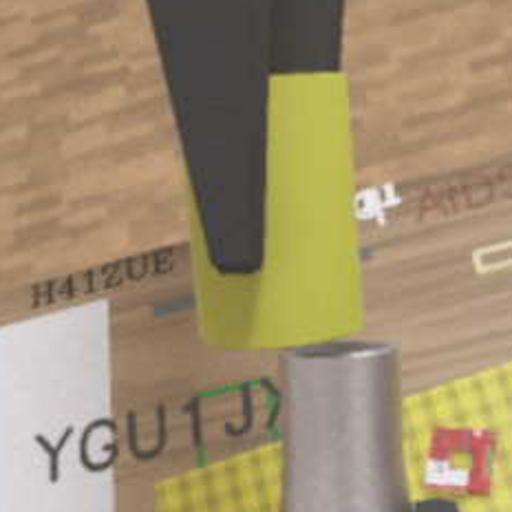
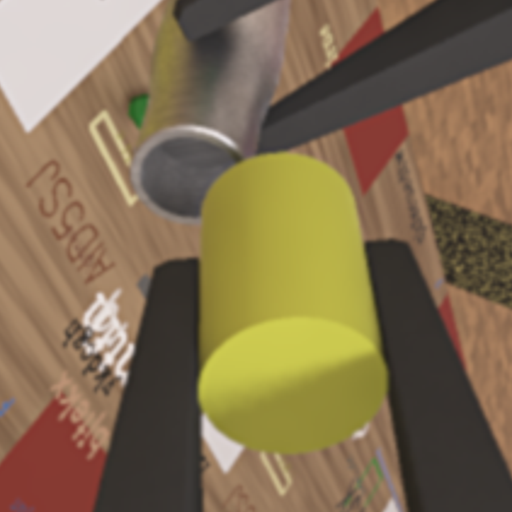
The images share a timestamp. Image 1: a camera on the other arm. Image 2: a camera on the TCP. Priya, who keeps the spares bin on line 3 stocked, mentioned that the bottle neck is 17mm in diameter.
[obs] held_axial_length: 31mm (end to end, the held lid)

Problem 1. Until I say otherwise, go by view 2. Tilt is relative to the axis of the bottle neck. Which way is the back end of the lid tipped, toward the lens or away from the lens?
Toward the lens
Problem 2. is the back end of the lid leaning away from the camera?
no
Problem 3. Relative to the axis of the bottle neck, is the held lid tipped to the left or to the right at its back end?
right
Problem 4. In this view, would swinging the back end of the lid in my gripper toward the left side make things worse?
No
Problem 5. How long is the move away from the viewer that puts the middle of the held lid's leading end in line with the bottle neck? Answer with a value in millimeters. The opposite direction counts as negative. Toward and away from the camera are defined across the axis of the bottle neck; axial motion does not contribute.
-1.1
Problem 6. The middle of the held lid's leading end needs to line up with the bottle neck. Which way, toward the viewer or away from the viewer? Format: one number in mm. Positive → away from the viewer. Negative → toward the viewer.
-1.1
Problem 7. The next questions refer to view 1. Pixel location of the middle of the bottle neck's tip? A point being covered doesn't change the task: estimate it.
[339, 347]
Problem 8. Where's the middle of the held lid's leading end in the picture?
[282, 330]
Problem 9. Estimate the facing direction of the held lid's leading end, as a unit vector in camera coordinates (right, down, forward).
[0.07, 0.98, 0.19]
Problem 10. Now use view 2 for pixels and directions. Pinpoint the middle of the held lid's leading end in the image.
[278, 215]
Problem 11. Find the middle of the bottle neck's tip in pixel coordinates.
[189, 178]
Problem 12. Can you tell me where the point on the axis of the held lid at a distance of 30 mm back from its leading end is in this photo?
[292, 378]
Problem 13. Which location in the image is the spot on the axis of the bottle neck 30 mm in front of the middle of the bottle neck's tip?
[153, 334]
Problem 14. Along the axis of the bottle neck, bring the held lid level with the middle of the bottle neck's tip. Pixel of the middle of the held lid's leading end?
[280, 199]
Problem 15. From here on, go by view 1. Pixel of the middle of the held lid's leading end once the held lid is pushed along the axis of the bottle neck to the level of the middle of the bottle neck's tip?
[283, 358]
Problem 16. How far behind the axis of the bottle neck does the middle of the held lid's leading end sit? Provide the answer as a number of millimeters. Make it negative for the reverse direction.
-10.4
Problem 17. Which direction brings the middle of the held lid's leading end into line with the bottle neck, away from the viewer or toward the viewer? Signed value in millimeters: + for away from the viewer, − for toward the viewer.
10.4
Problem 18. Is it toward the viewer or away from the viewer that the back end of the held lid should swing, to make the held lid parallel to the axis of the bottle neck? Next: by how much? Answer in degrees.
away, 7°
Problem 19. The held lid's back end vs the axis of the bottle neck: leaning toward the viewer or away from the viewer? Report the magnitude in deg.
toward, 7°
